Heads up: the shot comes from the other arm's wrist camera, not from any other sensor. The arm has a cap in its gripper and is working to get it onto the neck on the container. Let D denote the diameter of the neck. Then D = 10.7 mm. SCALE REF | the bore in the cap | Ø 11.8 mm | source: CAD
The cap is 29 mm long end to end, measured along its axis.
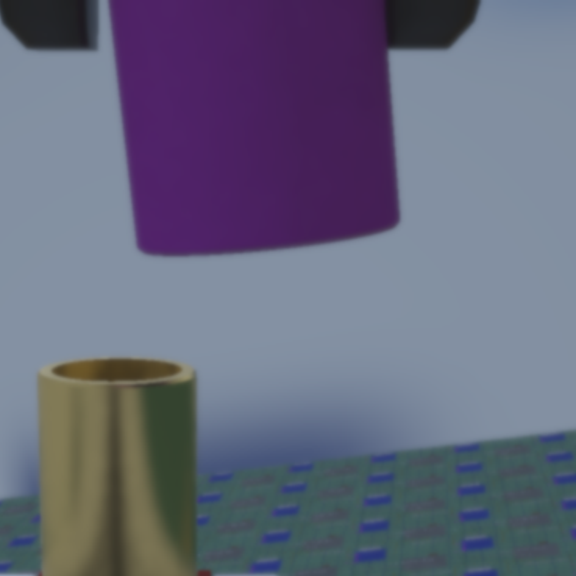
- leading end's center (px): (268, 238)
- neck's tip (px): (117, 369)
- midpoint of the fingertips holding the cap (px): (237, 50)
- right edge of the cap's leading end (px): (399, 224)
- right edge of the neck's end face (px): (197, 369)
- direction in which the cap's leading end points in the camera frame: [0.11, 0.97, 0.23]
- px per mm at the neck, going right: 15.0
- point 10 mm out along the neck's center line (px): (114, 218)
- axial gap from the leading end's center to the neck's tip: 9.4 mm
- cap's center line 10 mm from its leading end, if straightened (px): (270, 66)
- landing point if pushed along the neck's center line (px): (266, 391)
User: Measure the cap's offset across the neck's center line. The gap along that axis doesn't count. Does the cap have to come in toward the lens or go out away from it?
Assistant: out
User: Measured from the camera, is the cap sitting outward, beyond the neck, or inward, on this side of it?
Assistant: Inward
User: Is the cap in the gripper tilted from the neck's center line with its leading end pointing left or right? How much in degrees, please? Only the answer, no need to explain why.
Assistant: 6 degrees right
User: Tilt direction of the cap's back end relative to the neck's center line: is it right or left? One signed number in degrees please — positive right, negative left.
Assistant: -6
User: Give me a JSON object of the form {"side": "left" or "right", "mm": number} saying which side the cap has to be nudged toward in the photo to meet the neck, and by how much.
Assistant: {"side": "left", "mm": 9.6}
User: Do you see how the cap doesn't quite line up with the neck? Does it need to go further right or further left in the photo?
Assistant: It needs to go further left.
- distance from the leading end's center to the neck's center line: 12.1 mm
